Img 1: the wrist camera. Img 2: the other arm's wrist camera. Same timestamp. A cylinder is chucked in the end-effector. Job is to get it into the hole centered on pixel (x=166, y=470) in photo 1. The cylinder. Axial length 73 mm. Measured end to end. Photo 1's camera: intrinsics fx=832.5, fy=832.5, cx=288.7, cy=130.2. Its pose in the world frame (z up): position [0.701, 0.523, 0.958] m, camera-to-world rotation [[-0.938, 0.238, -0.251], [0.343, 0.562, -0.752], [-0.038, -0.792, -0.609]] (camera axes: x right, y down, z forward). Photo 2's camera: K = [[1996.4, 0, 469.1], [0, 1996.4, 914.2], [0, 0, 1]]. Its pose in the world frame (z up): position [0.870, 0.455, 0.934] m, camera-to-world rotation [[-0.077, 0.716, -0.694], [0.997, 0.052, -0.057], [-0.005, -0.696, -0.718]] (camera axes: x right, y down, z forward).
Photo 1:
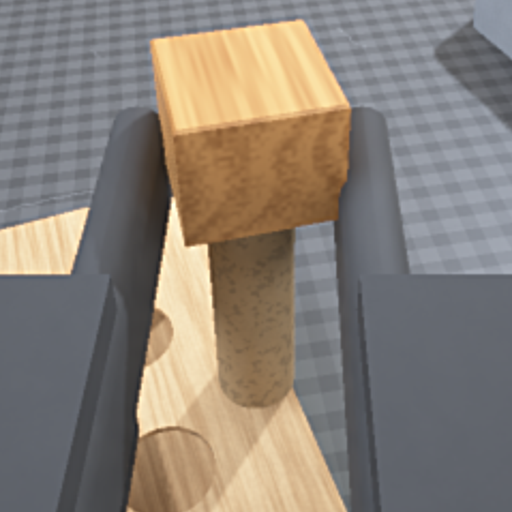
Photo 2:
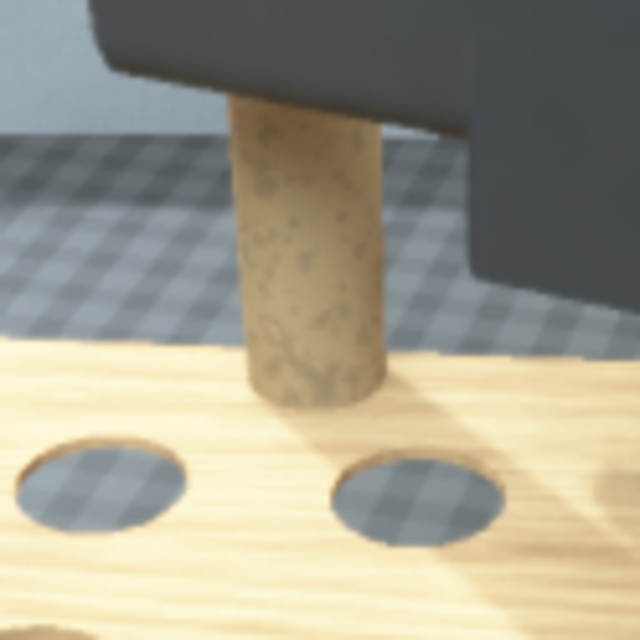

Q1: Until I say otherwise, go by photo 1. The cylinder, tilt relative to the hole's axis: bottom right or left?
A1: left

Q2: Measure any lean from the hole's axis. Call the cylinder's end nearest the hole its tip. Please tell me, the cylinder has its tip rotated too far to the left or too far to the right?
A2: Too far to the left.

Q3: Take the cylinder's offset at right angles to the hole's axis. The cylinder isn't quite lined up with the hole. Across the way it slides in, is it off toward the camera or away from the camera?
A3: away

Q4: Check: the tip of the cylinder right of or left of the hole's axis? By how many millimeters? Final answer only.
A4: 19.7 mm right
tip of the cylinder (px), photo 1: [256, 375]
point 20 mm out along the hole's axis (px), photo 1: [151, 405]
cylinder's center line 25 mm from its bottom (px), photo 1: [253, 291]
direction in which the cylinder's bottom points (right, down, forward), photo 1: [0.00, 0.79, 0.61]
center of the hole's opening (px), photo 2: [417, 496]
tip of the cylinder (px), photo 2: [316, 375]
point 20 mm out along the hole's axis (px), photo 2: [412, 317]
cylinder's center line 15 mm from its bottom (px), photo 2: [310, 244]
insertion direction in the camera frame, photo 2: [0.01, 0.70, 0.72]
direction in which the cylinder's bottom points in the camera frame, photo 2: [-0.01, 0.72, 0.69]
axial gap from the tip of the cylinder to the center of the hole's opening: 0.4 mm
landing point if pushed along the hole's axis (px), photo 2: [317, 378]
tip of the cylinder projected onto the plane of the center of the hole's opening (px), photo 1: [256, 376]
